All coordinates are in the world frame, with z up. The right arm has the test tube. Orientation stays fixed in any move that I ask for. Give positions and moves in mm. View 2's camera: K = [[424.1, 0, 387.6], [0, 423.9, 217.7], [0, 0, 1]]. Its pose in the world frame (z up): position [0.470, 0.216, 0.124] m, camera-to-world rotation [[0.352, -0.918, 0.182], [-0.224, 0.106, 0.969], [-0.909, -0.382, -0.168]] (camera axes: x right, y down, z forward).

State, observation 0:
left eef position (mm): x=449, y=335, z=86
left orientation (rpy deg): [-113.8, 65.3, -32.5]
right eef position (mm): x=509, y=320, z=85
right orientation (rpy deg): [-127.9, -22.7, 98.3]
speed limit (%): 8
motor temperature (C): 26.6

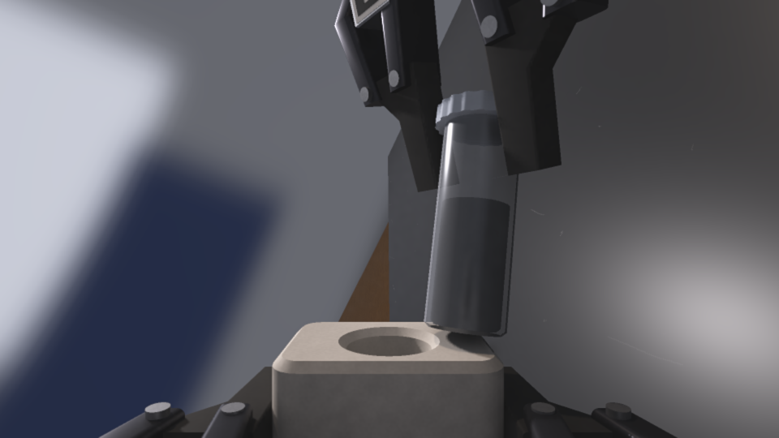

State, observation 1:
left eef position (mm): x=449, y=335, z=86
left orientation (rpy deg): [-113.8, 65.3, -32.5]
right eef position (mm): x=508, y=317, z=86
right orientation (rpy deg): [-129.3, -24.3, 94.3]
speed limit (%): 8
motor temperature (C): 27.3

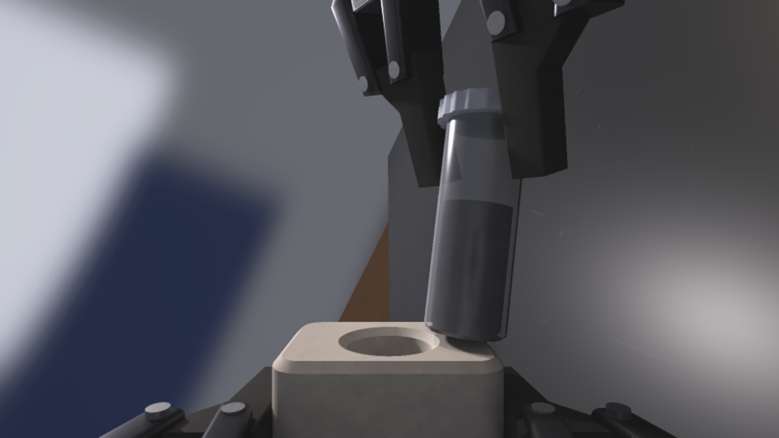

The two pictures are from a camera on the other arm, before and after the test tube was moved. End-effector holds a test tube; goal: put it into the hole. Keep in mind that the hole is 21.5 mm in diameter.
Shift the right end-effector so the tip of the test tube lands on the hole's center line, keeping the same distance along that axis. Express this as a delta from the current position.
x=-7, y=3, z=18
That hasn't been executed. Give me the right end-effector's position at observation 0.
x=509, y=320, z=85
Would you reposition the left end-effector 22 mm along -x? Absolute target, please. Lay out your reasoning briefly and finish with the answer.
Now at x=449, y=335, z=86
Move by x=-22, y=0, z=0
x: 449 - 22 = 427
y: 335 + 0 = 335
z: 86 + 0 = 86
Final answer: x=427, y=335, z=86
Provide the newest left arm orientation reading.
[-113.8, 65.3, -32.5]
